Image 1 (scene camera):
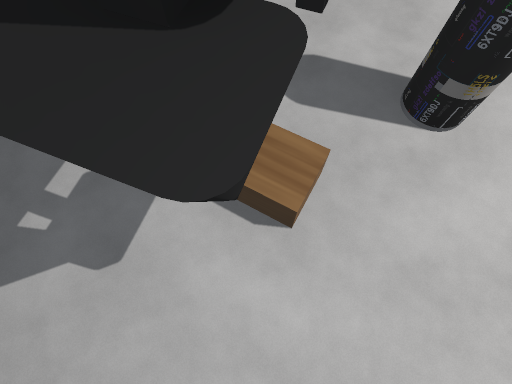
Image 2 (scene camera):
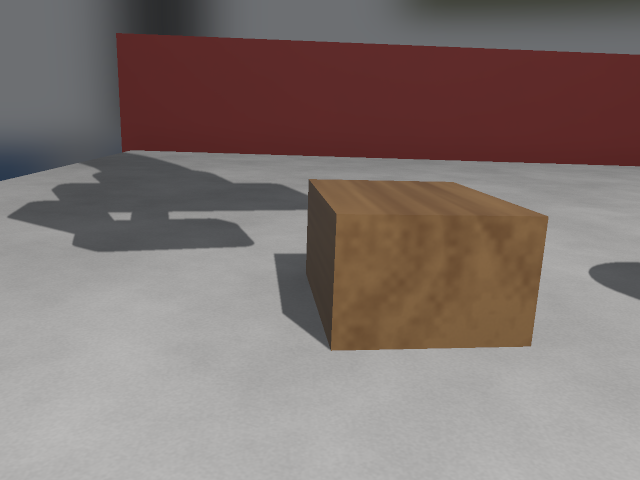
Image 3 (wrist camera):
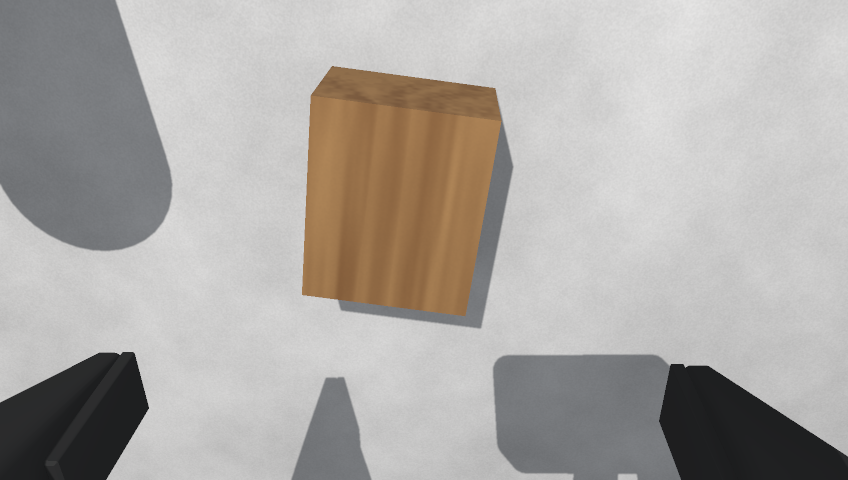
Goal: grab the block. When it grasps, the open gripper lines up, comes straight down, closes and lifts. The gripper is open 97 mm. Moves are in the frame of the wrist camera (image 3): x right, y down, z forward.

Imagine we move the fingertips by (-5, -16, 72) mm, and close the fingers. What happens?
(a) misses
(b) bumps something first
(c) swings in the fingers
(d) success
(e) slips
a

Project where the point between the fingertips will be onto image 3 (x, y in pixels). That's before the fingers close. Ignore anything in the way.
(389, 277)
